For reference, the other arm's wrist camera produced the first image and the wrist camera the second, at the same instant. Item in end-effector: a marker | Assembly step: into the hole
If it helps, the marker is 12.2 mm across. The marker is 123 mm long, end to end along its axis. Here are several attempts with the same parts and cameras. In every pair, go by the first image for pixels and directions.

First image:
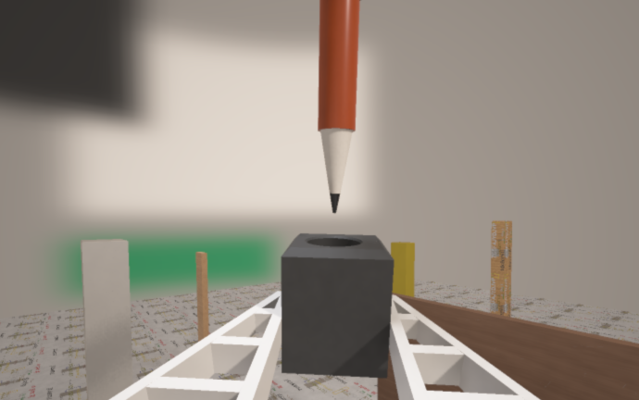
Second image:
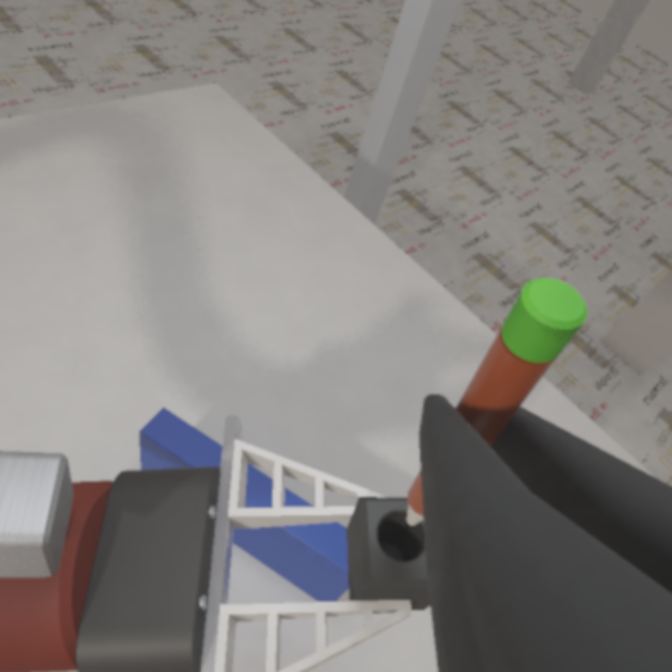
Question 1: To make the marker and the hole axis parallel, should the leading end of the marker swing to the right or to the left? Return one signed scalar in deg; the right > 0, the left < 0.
0

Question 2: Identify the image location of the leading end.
(334,213)

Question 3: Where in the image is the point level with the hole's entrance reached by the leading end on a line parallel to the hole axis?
(333,240)

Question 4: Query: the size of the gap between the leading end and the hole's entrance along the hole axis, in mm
9.6 mm

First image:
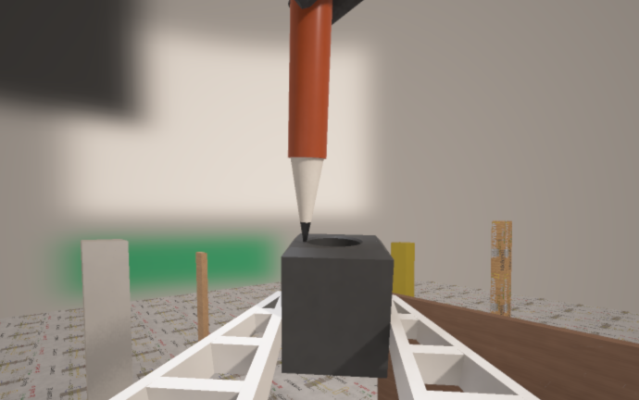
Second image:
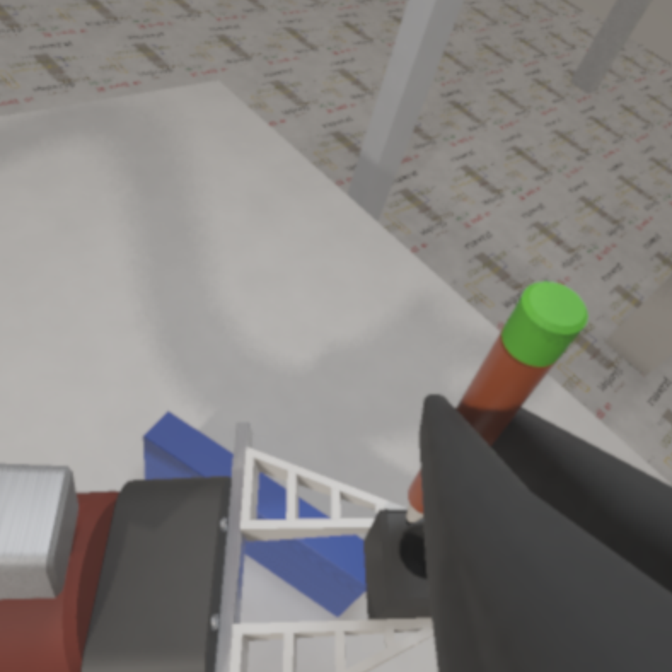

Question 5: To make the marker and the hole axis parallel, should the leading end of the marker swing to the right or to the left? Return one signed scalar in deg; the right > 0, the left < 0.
1

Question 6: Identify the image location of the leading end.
(304,241)

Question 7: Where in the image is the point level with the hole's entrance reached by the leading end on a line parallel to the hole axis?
(304,243)

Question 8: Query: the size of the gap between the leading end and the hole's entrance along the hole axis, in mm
0.5 mm
